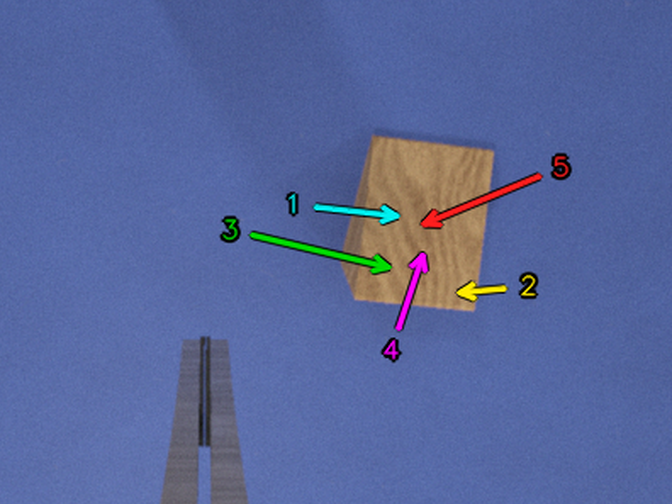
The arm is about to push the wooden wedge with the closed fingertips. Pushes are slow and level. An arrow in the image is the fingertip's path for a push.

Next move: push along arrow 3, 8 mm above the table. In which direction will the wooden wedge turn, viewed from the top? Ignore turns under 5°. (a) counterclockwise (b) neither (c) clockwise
a
